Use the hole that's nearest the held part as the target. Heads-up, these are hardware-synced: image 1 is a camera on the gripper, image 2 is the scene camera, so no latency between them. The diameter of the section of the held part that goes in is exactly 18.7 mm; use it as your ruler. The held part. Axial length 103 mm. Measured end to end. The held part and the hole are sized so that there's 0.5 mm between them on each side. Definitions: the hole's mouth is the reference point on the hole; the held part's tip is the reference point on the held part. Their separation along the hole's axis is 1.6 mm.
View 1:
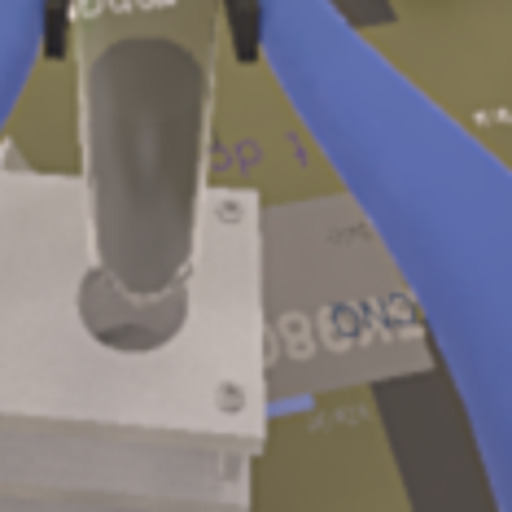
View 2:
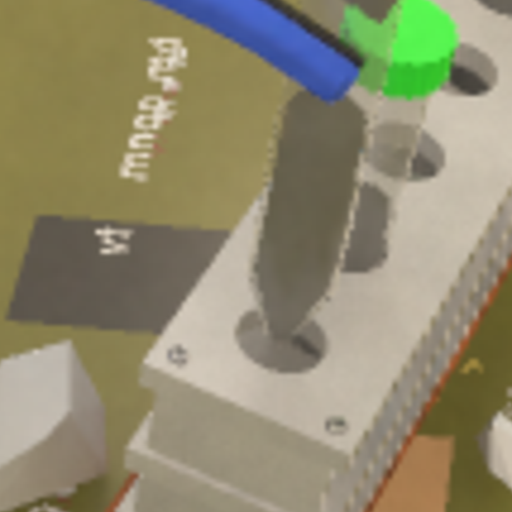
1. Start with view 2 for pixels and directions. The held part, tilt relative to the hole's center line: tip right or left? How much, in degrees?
1 degree right

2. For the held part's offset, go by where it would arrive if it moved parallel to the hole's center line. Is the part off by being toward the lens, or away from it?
Toward the lens, 1.7 mm.

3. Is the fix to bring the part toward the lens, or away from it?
Away from the lens, 1.7 mm.

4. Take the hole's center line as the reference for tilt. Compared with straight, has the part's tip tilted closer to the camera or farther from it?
Closer to the camera.

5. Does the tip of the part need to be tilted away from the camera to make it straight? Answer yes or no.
yes

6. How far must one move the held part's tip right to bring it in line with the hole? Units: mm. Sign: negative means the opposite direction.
+0.6

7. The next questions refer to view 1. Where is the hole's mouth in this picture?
[133, 299]

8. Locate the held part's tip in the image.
[143, 296]

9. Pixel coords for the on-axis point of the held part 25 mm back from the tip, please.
[144, 212]

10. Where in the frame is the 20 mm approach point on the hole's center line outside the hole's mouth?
[136, 231]

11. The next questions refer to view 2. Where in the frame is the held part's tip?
[278, 338]

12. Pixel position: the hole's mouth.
[281, 339]

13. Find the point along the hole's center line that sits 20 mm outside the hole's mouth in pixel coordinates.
[299, 268]

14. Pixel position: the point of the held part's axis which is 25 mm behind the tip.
[298, 245]

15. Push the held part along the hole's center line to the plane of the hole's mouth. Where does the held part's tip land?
[277, 343]

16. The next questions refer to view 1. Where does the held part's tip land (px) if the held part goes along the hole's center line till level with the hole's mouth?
[143, 301]

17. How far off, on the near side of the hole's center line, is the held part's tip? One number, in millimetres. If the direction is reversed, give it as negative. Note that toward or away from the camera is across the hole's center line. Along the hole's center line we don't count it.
+0.2
